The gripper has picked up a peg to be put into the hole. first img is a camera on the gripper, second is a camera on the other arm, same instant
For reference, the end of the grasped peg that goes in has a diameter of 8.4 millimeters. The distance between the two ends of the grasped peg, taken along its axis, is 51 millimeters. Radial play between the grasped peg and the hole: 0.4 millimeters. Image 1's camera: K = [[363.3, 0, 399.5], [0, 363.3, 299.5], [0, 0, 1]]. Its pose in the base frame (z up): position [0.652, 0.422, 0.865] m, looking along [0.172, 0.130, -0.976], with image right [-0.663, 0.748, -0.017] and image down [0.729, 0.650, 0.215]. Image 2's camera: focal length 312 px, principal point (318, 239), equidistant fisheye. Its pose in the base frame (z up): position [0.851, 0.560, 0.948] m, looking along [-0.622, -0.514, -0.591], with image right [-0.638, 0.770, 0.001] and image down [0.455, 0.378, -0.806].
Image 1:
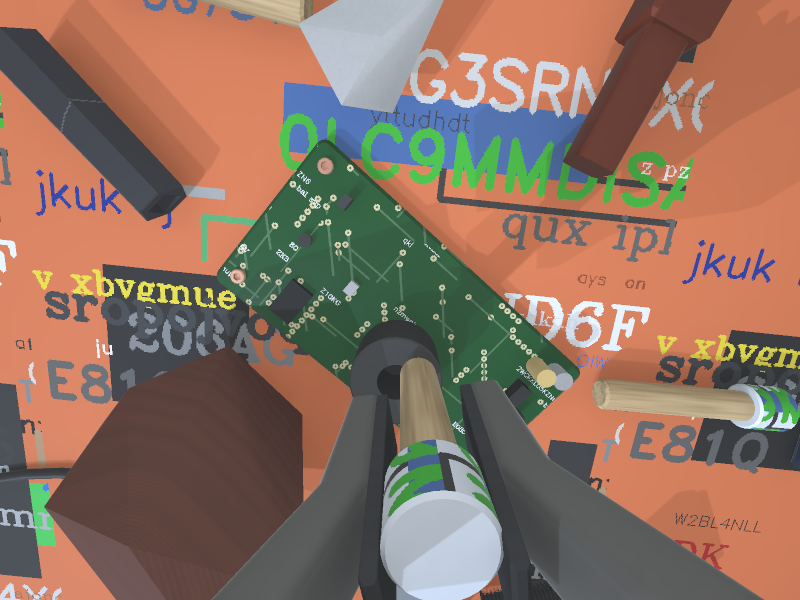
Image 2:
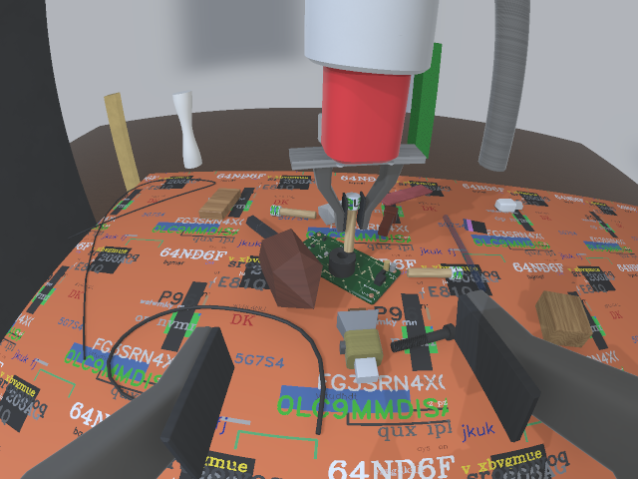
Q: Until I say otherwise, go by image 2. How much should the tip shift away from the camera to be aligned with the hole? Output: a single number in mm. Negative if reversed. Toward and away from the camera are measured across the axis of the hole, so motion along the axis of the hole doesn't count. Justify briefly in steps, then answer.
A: Image 2: tip at (348, 250), hole at (342, 255)
Image 1: tip at (417, 374), hole at (395, 382)
Let g be the gap along the axis, d the offset away from image 2's camera, and s the offset to the right in image 2
s ≈ 4.8 mm
In image 2 it looks 4.2 mm out along the axis: 0.78 g + 0.63 d - 0.01 s = 4.2
In image 1 it looks -2.3 mm out along the axis: 0.43 g - 0.9 d + 0.07 s = -2.3
Solving: g = 2.2 mm, d = 4.0 mm
Answer: -4.0
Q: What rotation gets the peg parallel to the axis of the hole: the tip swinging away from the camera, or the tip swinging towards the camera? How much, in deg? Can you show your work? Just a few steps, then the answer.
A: Tip at (348, 250)
50 mm back along its center line: (352, 196)
If it were straight, that would be at (352, 198)
The difference has a component of 2.5 px away from the camera
At about 0.62 px/mm, that's 2.5 / 0.62 = 4.0 mm
Its rear end leans asin(4.0 / 50) = 5° that way, so its tip points towards the camera
Answer: away, 5°
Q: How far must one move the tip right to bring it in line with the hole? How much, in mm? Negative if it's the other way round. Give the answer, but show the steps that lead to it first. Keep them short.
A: Tip at (348, 250), hole at (342, 255)
Gap along the axis ≈ 2.2 mm
Pushed straight in, it lands at (348, 252)
Its miss has a component of 5.7 px right
Scale that way ≈ 1.18 px/mm
Offset = 5.7 / 1.18 = 4.8 mm
Answer: -4.8
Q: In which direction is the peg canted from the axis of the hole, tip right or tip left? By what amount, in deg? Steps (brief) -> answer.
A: Tip at (348, 250)
50 mm back along its center line: (352, 196)
If it were straight, that would be at (352, 198)
The difference has a component of 0.2 px right
At about 1.31 px/mm, that's 0.2 / 1.31 = 0.2 mm
Its rear end leans asin(0.2 / 50) = 0° that way
Answer: 0°
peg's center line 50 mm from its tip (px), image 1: (442, 545)
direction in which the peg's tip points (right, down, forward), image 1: [0.00, -0.14, 0.99]
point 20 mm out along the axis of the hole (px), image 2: (343, 235)
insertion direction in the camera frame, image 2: [0.00, 0.81, 0.59]
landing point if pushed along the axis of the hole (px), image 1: (417, 370)
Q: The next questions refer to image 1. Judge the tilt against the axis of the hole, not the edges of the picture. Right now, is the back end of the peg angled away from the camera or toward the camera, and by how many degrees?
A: Toward the camera, 5 degrees
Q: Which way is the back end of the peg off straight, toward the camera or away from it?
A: Toward the camera, by 5°.
